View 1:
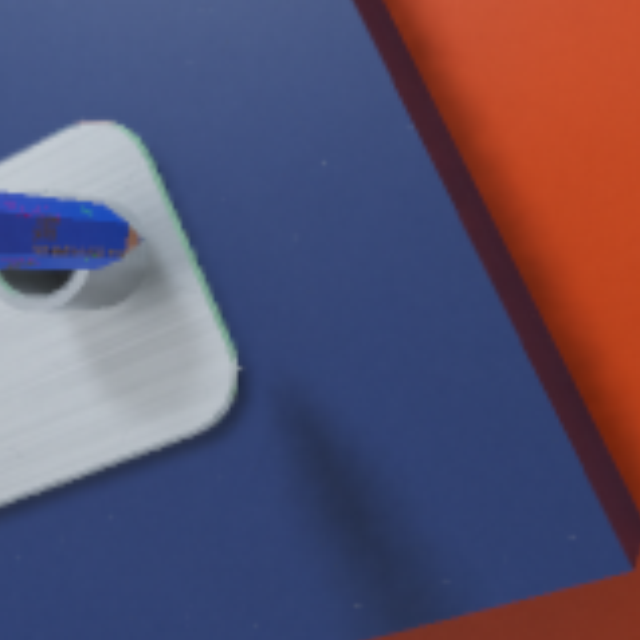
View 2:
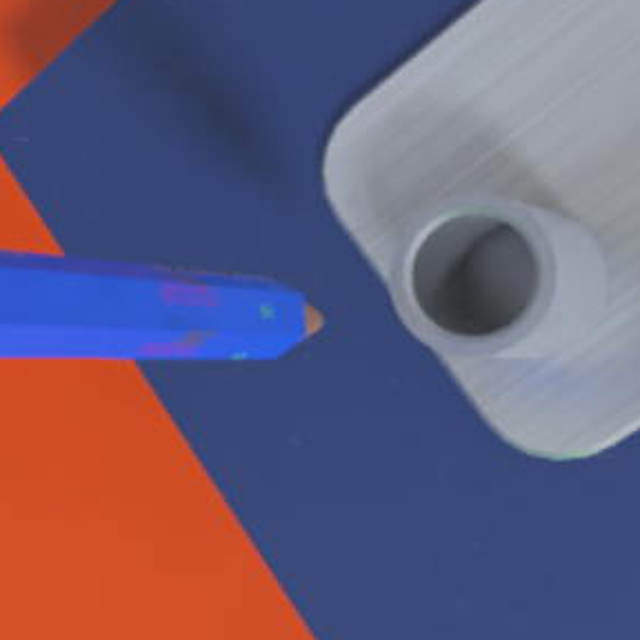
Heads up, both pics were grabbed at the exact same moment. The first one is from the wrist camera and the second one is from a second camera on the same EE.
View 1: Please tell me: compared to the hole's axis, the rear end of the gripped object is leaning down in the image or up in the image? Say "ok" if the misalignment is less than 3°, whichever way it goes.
ok
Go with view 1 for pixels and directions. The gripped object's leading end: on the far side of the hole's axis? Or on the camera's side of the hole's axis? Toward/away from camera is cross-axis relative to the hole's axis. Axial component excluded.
Camera's side
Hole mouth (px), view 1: [33, 250]
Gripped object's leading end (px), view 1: [140, 239]
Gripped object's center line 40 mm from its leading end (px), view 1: [27, 232]
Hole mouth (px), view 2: [470, 274]
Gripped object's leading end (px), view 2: [322, 321]
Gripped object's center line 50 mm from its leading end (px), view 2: [136, 310]
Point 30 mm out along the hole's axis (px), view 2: [385, 262]
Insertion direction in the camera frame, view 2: [0.58, 0.01, 0.82]
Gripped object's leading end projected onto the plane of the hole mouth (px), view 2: [328, 321]
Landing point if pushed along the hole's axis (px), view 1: [145, 240]
